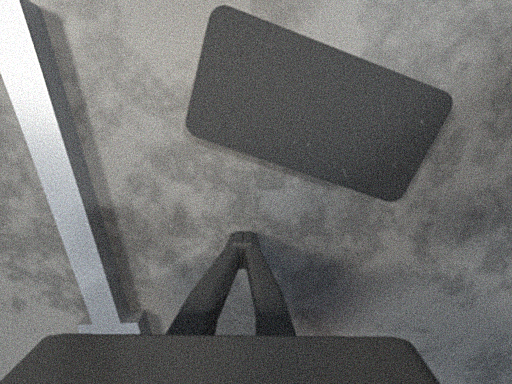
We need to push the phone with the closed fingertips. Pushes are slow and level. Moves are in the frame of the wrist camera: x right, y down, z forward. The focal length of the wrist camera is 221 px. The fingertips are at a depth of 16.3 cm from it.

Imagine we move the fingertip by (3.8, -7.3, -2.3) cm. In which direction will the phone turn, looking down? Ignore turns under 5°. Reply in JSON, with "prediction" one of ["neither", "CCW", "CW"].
{"prediction": "neither"}
